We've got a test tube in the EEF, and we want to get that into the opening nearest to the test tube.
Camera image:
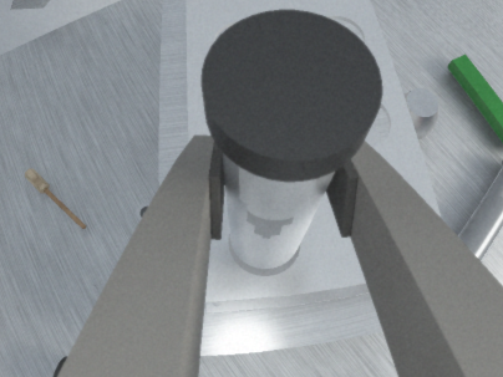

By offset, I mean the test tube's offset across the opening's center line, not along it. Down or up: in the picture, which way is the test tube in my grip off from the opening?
up

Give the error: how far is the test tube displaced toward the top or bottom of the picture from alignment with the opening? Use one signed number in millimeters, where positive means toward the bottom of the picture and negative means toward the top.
-1.6 mm
